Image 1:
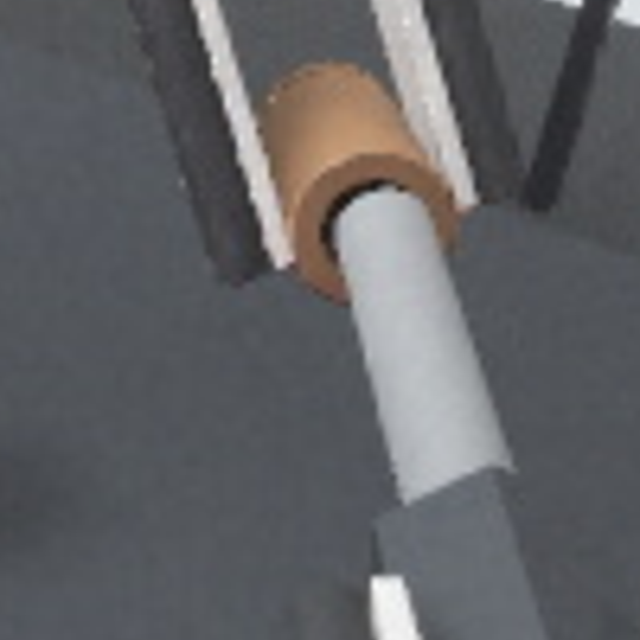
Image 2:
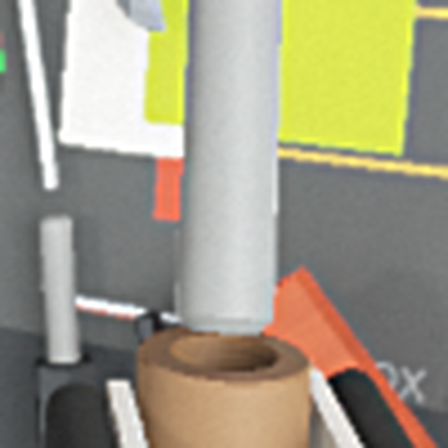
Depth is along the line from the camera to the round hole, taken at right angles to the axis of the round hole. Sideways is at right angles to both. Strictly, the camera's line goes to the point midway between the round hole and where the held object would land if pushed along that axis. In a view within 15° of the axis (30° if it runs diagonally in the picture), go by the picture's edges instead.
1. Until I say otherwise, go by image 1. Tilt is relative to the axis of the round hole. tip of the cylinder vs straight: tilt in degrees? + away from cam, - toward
-16°

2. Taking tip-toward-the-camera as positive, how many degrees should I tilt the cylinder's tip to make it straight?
-16 degrees

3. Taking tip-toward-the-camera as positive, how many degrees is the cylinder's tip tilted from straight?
16 degrees

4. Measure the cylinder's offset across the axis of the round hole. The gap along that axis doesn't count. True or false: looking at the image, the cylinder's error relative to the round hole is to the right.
True

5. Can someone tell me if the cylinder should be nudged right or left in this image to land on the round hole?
It should be nudged left.

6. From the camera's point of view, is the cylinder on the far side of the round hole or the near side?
The near side

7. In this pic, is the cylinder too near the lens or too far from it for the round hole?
Too near

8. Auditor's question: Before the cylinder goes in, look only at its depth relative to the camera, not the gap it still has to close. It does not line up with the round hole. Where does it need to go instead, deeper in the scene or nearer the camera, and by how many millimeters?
Deeper in the scene, 1.6 mm
